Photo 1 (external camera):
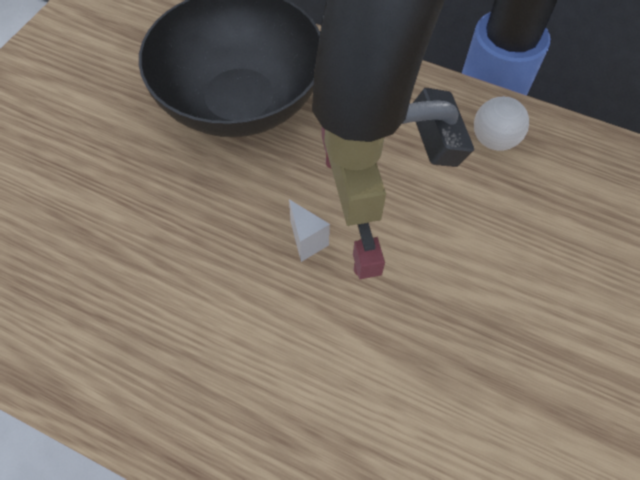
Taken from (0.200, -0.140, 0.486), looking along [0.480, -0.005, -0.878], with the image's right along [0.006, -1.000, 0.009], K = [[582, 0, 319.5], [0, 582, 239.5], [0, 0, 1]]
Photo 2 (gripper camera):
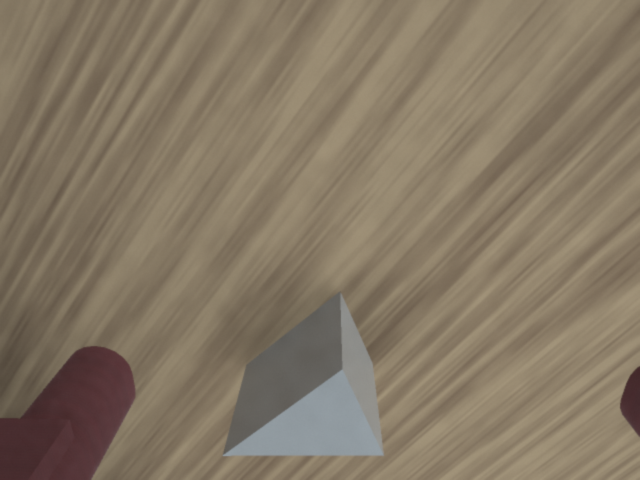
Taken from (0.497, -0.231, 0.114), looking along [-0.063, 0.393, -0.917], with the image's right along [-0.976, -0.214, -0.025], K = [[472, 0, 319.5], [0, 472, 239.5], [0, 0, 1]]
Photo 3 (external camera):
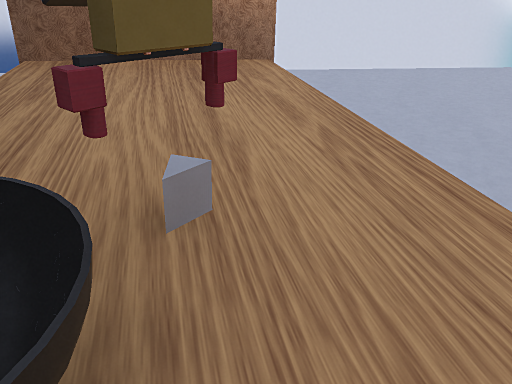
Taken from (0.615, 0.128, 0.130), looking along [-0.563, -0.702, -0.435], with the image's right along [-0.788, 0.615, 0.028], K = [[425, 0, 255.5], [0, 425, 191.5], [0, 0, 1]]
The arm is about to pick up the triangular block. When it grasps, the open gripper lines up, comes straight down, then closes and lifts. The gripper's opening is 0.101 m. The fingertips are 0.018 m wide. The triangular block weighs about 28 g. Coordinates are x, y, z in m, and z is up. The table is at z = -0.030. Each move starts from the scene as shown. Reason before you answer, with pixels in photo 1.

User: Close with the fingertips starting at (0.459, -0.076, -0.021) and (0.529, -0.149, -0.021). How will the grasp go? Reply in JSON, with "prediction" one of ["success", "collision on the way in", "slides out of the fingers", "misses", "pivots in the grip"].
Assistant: Open fingertips: (251, 255) and (326, 195)
Their height above the table: 0.009 m
Way in: clear.
The fingers overlap it by 0.033 m from their tips.
Width at the pads: 0.009 m
Once gripped, the pads press on it about 20° from head-on.
Weight: about 28 g
Center of mass: (306, 232), 0.022 m horizontally from the middle of where it's gripped
The pads can hold that.
Answer: {"prediction": "success"}

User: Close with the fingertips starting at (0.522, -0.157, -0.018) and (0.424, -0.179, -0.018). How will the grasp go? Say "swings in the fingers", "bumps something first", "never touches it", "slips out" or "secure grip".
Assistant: Open fingertips: (334, 199) and (357, 288)
Their height above the table: 0.012 m
Way in: clear.
Between the pads: nothing. They close 0.007 m to the side of it.
Answer: never touches it

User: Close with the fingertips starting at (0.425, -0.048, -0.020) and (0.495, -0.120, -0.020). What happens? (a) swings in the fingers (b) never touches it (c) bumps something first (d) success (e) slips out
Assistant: Open fingertips: (219, 287) and (297, 223)
Their height above the table: 0.010 m
Way in: a finger hits the triangular block at (305, 209).
Answer: c

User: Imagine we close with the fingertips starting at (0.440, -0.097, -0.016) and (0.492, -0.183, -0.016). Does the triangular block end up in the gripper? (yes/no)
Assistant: Open fingertips: (271, 270) and (360, 224)
Their height above the table: 0.014 m
Way in: clear.
The fingers overlap it by 0.028 m from their tips.
Width at the pads: 0.032 m
Once gripped, the pads press on it head-on.
Weight: about 28 g
Center of mass: (306, 232), 0.013 m horizontally from the middle of where it's gripped
The pads can hold that.
Answer: yes

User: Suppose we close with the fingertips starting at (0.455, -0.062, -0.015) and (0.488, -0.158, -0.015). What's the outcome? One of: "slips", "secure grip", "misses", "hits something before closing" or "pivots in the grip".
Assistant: Open fingertips: (236, 256) and (335, 227)
Their height above the table: 0.015 m
Way in: clear.
The fingers overlap it by 0.028 m from their tips.
Width at the pads: 0.026 m
Once gripped, the pads press on it about 20° from head-on.
Weight: about 28 g
Center of mass: (306, 232), 0.003 m horizontally from the middle of where it's gripped
The pads can hold that.
Answer: secure grip
